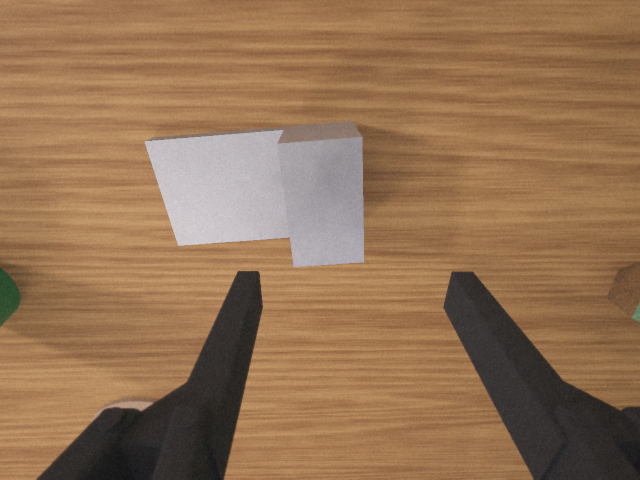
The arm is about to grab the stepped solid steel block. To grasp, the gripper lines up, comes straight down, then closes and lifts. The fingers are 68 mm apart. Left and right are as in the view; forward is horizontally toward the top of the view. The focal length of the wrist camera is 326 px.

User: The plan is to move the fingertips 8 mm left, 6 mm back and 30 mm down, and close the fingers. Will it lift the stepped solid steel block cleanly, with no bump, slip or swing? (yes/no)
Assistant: no
